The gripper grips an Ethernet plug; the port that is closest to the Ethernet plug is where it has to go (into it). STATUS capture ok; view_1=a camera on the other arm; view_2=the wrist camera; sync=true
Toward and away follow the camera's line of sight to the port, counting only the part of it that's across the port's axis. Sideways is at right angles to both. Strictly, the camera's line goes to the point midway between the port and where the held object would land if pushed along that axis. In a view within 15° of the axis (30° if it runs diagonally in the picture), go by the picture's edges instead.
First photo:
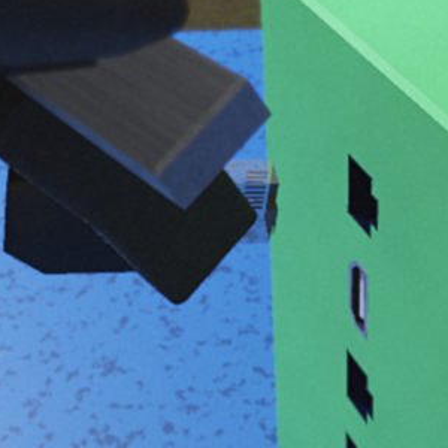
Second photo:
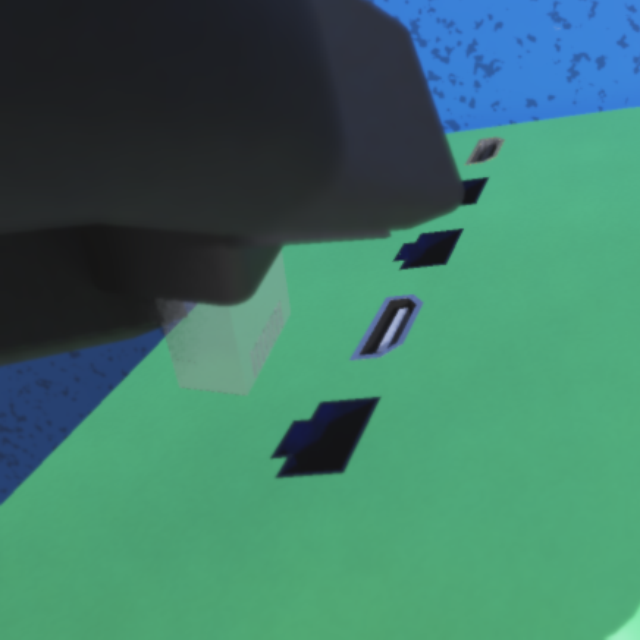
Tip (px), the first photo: (271, 201)
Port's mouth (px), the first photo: (359, 195)
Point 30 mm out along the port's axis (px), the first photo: (198, 255)
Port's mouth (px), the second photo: (331, 435)
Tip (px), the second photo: (238, 349)
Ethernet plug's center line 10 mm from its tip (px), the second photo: (223, 276)
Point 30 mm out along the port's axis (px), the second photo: (244, 211)
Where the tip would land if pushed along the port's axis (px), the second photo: (293, 479)
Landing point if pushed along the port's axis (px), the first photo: (364, 168)

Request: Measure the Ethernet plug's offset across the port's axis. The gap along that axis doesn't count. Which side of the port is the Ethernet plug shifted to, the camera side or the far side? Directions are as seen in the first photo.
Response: The camera side, 6 mm.

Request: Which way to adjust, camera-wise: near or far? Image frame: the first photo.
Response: Far.

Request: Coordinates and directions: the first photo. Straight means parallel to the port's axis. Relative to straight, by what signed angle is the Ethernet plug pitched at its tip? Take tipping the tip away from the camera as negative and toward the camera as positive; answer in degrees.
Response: +6°

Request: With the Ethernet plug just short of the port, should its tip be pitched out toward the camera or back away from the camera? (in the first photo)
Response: Back away from the camera

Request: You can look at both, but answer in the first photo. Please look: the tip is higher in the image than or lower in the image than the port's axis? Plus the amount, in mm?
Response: Higher, 4 mm

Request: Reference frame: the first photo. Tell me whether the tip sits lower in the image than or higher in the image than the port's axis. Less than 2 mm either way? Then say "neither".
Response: Higher

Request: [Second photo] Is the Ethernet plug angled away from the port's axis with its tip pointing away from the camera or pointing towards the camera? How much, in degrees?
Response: Away, 18°
